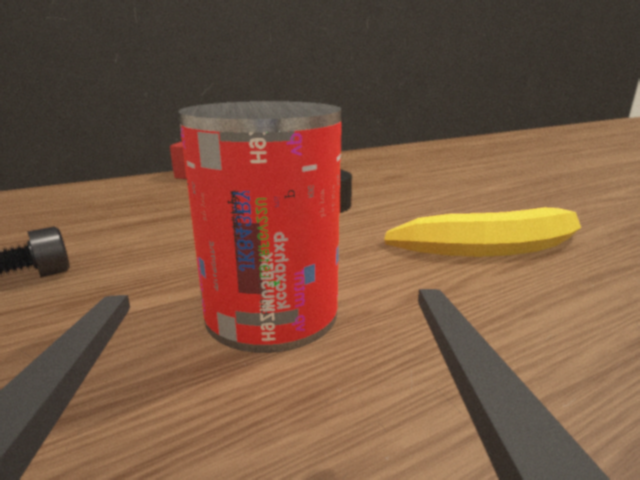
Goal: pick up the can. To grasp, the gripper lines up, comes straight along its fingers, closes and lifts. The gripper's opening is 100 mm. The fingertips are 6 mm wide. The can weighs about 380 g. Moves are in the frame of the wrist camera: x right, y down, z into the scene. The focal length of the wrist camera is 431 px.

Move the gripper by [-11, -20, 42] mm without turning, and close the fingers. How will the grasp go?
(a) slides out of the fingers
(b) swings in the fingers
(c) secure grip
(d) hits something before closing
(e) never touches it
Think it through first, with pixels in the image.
Open fingertips: [147, 242] and [372, 238]
Their height above the table: 57 mm
Way in: clear.
The fingers overlap it by 6 mm from their tips.
They meet a corner or a slope.
That's too steep for friction to hold.
Answer: a

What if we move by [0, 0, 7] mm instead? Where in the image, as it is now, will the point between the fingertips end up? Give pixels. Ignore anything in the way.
[277, 295]

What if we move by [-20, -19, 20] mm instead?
[230, 242]

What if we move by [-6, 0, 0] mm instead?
[258, 297]

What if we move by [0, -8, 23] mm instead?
[281, 270]
